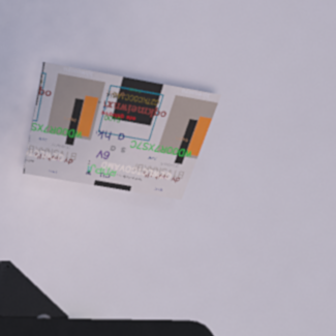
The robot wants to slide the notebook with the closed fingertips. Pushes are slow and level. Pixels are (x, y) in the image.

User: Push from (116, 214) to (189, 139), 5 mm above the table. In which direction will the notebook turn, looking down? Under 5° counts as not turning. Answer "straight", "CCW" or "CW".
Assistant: CCW
